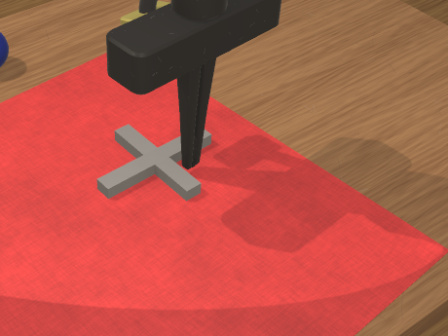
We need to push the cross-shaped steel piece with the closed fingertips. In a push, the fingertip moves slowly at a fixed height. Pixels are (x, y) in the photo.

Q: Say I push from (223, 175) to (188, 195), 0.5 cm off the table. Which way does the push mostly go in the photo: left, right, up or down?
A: left

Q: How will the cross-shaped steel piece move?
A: It slides, and turns clockwise by about 20° (seen from above).
